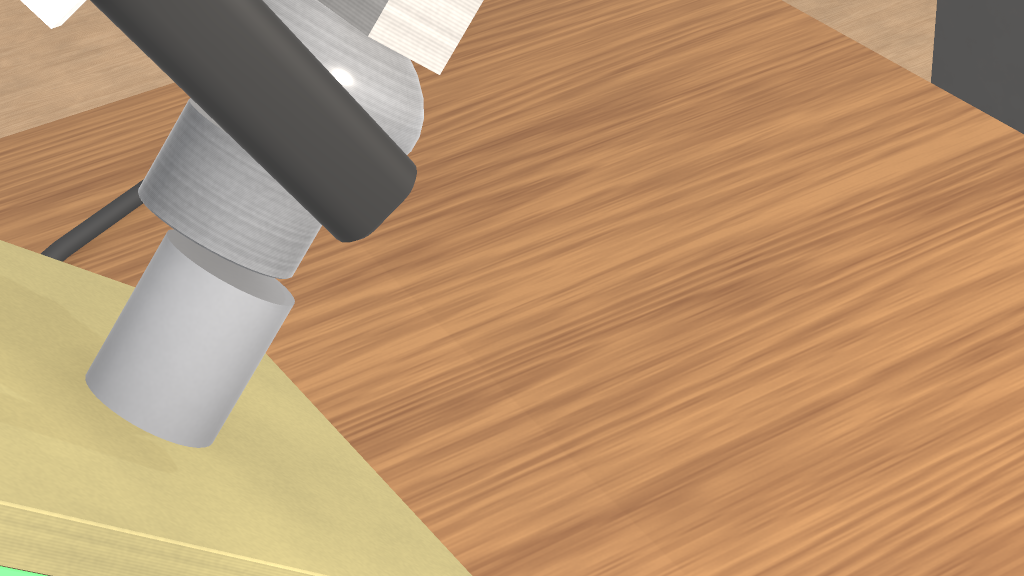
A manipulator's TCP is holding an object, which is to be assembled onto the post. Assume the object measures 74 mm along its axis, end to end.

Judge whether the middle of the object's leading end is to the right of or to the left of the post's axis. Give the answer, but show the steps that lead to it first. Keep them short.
Leading end at (215, 233), post at (231, 267)
Gap along the axis ≈ 4.0 mm
Pushed straight on, it lands at (202, 256)
Its miss has a component of 30.3 px left
Scale that way ≈ 6.69 px/mm
Offset = 30.3 / 6.69 = 4.5 mm
Answer: left

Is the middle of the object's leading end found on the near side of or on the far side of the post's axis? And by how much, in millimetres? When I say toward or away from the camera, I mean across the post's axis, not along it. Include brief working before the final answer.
Leading end at (215, 233), post at (231, 267)
Gap along the axis ≈ 4.0 mm
Pushed straight on, it lands at (202, 256)
Its miss has a component of 4.6 px to the near side
Scale that way ≈ 1.43 px/mm
Offset = 4.6 / 1.43 = 3.2 mm
Answer: near side, 3.2 mm
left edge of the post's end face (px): (167, 231)
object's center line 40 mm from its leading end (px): (348, 1)
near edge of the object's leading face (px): (205, 249)
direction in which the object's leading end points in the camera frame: [-0.51, 0.85, 0.14]
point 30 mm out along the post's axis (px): (329, 97)
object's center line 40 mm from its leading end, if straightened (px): (349, 1)
